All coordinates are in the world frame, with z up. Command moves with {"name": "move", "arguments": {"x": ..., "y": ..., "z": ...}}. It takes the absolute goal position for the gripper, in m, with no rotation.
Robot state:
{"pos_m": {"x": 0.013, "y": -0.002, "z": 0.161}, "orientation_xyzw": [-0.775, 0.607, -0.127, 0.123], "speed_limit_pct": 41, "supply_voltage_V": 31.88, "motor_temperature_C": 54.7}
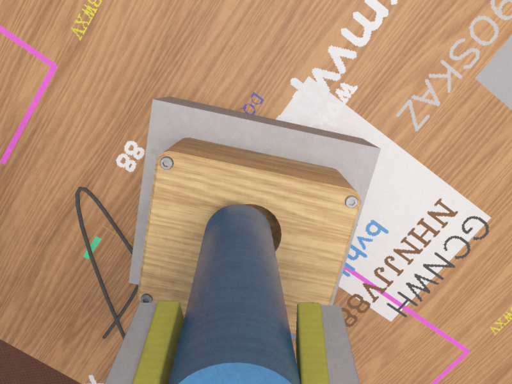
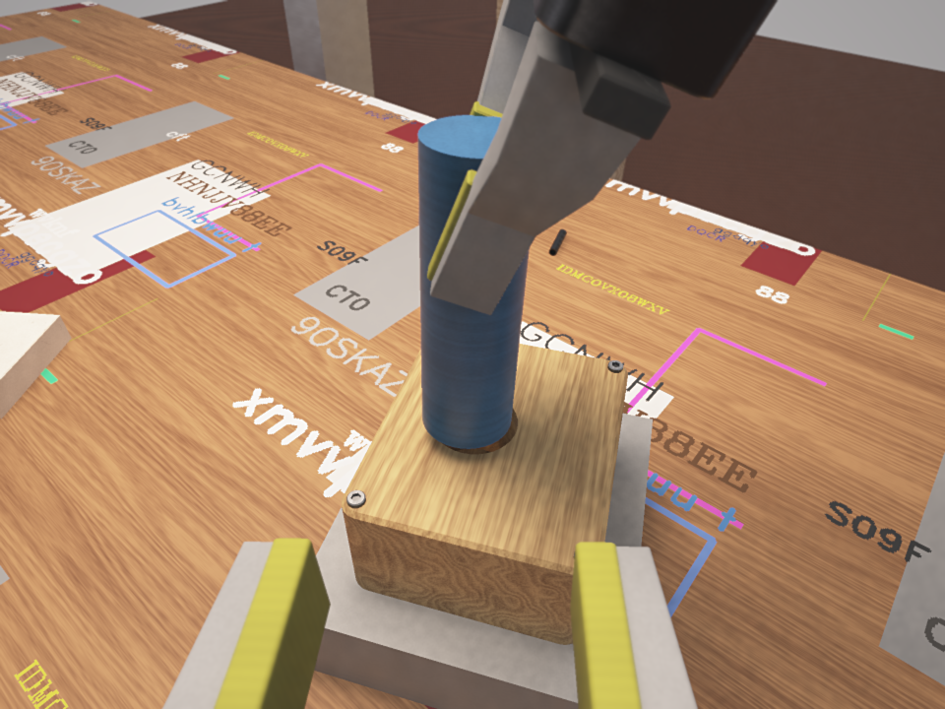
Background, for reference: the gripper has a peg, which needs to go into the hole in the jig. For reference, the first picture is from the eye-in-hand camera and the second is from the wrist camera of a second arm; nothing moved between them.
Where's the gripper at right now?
{"x": 0.013, "y": -0.002, "z": 0.161}
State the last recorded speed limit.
41%
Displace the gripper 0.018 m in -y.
{"name": "move", "arguments": {"x": 0.013, "y": -0.020, "z": 0.161}}
